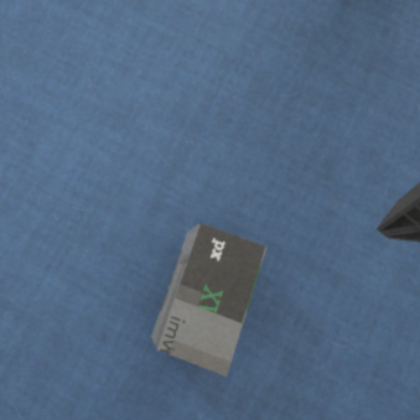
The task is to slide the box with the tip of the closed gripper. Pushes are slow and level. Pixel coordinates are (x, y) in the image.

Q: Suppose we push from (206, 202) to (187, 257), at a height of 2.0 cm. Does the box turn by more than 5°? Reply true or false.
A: true
